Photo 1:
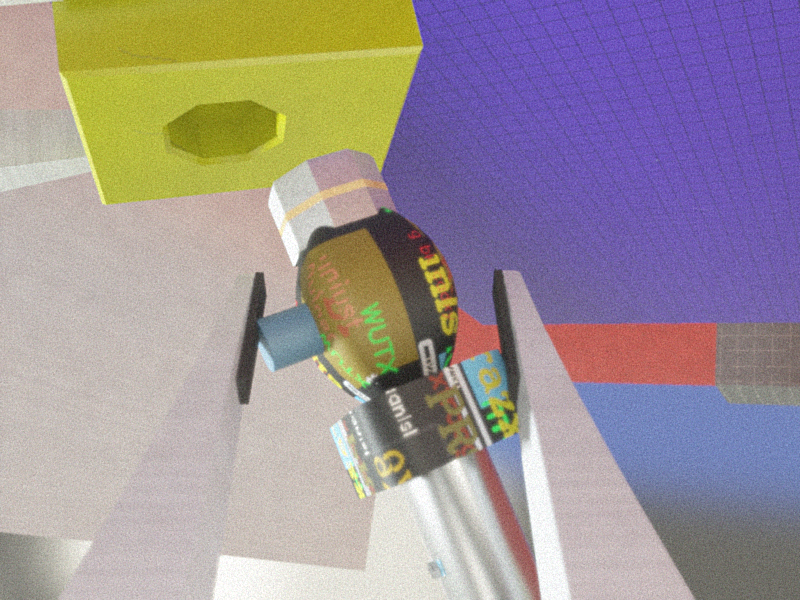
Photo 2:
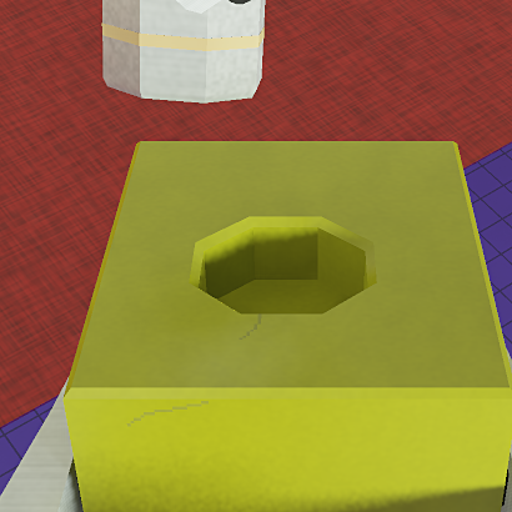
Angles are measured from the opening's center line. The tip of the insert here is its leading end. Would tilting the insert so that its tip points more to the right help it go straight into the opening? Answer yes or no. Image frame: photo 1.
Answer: yes
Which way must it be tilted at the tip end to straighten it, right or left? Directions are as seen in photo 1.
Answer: right
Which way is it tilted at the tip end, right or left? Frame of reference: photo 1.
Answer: left
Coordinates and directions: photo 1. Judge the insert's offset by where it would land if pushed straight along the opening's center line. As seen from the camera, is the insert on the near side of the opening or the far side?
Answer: near
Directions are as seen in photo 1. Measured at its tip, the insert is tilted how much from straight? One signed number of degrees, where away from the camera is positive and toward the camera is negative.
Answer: -6°
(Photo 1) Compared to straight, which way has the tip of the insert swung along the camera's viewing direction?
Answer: Toward the camera
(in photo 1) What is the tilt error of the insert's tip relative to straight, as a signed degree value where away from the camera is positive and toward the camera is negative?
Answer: -6°
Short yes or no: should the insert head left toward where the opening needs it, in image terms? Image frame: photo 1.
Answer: Yes
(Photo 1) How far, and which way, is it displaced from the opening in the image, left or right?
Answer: 12 mm right
